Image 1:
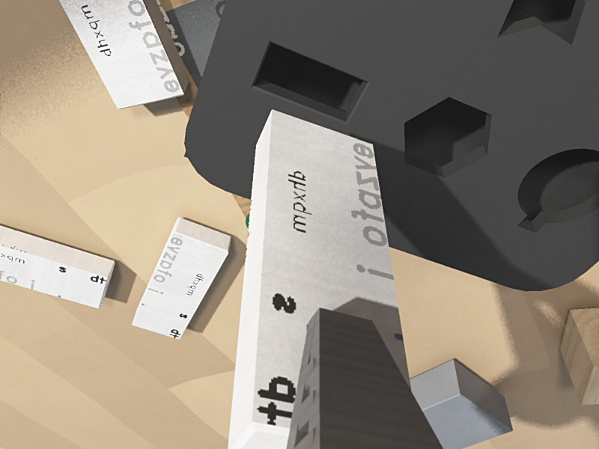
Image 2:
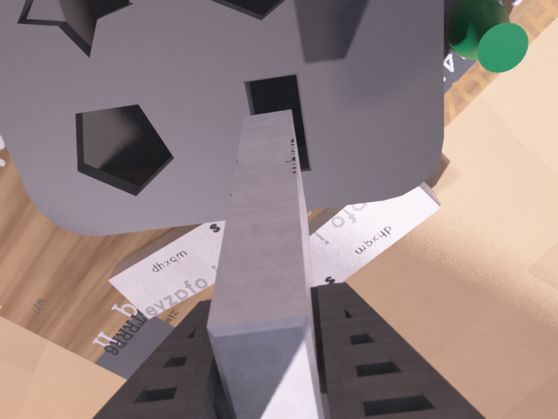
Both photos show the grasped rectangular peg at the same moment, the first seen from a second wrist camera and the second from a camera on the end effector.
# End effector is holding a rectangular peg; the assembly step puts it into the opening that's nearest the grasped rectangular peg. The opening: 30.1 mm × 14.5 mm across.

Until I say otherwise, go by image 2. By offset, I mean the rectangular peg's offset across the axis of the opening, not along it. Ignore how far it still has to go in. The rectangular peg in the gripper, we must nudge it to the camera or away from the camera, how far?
Away from the camera, 2 mm.
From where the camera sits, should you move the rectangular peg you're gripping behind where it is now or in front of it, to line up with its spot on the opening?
Behind
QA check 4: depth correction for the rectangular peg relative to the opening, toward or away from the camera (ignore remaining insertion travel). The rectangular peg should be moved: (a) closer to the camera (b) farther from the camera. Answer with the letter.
b
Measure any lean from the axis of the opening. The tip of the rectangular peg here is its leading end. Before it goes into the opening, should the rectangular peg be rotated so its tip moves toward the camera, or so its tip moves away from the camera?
It should be rotated so its tip moves toward the camera.
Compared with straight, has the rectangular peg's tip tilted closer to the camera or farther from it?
Farther from the camera.
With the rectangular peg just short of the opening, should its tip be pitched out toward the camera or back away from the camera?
Out toward the camera
